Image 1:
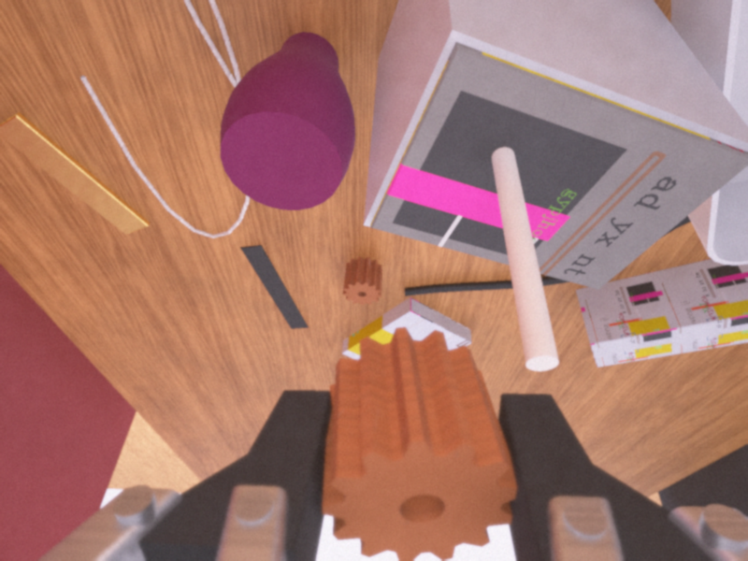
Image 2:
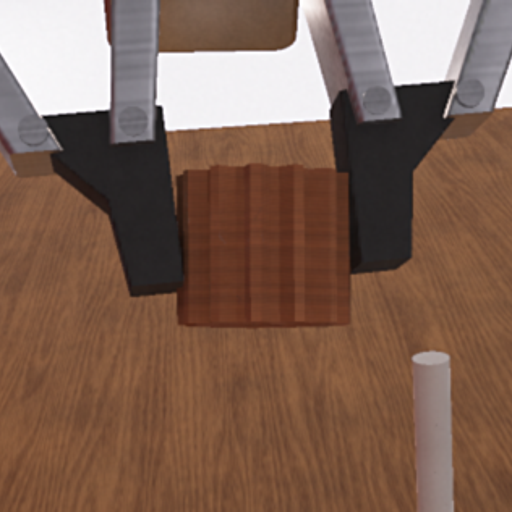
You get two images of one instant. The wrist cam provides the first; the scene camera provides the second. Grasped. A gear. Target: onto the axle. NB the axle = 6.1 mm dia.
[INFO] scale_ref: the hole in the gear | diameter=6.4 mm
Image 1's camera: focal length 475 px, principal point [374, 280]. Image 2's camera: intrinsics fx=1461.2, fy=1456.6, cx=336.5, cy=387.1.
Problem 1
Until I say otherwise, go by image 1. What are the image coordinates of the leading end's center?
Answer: [405, 388]
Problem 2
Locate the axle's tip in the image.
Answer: [542, 363]
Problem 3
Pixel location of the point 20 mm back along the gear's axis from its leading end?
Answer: [419, 484]
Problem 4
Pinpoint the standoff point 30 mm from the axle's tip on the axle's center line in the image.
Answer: [574, 535]
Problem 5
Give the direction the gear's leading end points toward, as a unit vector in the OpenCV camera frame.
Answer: [-0.04, -0.51, 0.86]
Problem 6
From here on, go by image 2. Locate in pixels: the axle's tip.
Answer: [430, 358]
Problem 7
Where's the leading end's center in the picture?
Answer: [264, 325]
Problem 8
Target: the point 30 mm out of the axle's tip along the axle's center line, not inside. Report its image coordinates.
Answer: [425, 177]
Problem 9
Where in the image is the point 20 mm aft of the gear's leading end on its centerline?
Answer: [263, 200]
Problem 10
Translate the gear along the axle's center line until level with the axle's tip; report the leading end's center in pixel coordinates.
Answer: [267, 368]
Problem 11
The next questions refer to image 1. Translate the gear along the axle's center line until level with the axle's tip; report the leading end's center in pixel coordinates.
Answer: [406, 352]
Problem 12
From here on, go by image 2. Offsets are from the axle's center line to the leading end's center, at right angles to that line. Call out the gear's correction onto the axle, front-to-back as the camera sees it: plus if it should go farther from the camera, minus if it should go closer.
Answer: +1 mm
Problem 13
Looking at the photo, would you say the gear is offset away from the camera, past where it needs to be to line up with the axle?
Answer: No
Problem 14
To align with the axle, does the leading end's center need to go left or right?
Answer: right
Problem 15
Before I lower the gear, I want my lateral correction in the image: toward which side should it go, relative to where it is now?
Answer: The right.
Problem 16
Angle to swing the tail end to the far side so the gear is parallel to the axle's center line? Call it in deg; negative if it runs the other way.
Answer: -21
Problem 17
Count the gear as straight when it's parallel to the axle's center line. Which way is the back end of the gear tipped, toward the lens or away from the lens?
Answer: Away from the lens
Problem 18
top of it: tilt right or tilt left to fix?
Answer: left
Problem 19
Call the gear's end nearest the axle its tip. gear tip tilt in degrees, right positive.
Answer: -3
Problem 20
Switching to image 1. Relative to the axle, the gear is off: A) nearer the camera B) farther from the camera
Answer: A
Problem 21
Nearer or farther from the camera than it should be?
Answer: nearer
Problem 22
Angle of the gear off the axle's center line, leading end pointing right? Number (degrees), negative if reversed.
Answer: -9
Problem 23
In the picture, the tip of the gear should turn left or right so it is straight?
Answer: right
